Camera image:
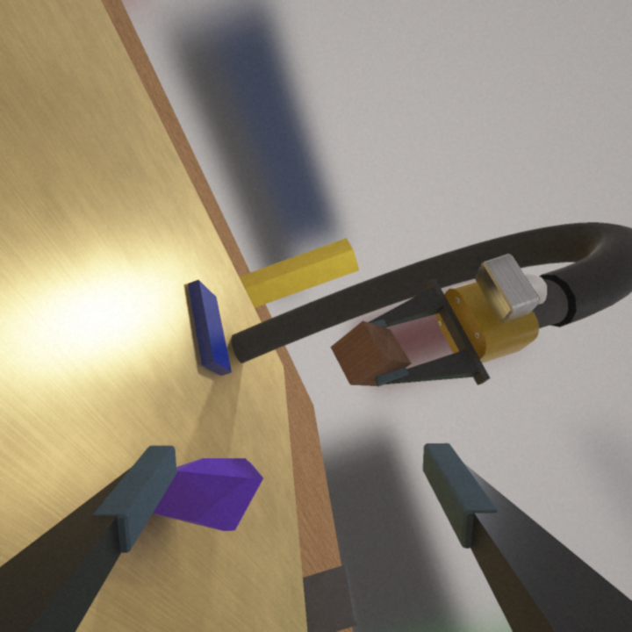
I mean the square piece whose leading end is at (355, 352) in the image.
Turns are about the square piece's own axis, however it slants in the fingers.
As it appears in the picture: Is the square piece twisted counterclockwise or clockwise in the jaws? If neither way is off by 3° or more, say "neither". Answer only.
counterclockwise

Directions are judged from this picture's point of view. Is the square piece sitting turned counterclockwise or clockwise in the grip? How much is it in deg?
counterclockwise, 7.5°
